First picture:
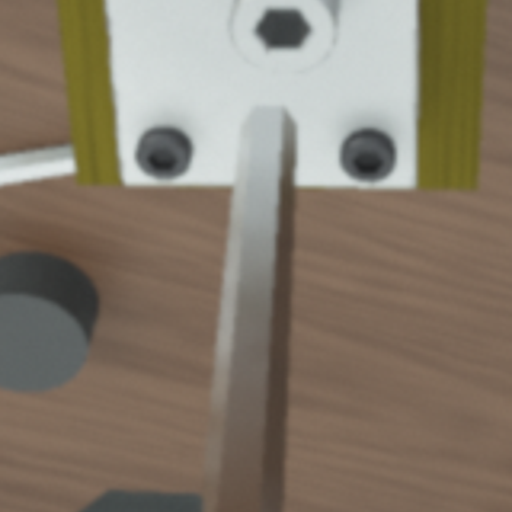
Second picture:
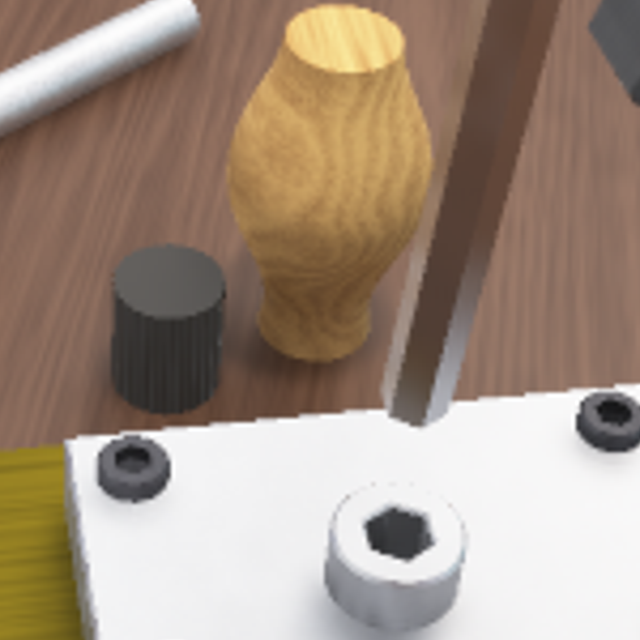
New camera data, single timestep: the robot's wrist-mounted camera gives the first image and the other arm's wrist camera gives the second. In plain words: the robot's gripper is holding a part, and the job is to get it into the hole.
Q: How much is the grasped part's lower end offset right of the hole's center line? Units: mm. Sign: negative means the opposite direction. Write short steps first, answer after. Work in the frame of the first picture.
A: Tip at (269, 124), hole at (283, 31)
Gap along the axis ≈ 14.9 mm
Pushed straight in, it lands at (283, 35)
Its miss has a component of 0.7 px right
Scale that way ≈ 9.53 px/mm
Offset = 0.7 / 9.53 = 0.1 mm
Answer: 0.1
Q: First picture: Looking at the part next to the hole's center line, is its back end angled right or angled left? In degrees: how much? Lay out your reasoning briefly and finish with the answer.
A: Tip at (269, 124)
30 mm back along its center line: (252, 363)
If it were straight, that would be at (230, 376)
The difference has a component of 19.6 px right
At about 13.47 px/mm, that's 19.6 / 13.47 = 1.5 mm
Its back end leans asin(1.5 / 30) = 3° that way, so its tip points left
Answer: 3 deg right
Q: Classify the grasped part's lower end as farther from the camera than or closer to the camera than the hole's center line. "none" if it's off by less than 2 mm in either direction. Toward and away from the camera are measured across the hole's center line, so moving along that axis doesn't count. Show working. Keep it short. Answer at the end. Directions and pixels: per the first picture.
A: The first picture: tip at (269, 124), hole at (283, 31)
The second picture: tip at (413, 405), hole at (399, 531)
Let g be the gap along the axis, d the offset away from the first picture's camera, and s the offset to the right in the first picture
s ≈ 0.1 mm
In the first picture it looks 8.8 mm out along the axis: 0.56 g + 0.83 d = 8.8
In the second picture it looks 9.7 mm out along the axis: 0.66 g - 0.16 d - 0.73 s = 9.7
Solving: g = 14.9 mm, d = 0.5 mm
Answer: none
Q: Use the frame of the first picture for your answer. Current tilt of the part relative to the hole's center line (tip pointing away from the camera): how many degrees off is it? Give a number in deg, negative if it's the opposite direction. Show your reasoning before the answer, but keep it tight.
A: Tip at (269, 124)
30 mm back along its center line: (252, 363)
If it were straight, that would be at (230, 376)
The difference has a component of 14.6 px closer to the camera
At about 9.92 px/mm, that's 14.6 / 9.92 = 1.5 mm
Its back end leans asin(1.5 / 30) = 3° that way, so its tip points farther from the camera
Answer: 3
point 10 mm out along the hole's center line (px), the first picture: (274, 88)
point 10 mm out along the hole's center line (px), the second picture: (413, 448)
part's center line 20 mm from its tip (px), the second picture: (461, 215)
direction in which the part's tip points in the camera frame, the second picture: [-0.12, 0.71, 0.70]
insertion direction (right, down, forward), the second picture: [-0.07, 0.74, 0.67]
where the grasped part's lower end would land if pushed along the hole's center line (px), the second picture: (392, 531)
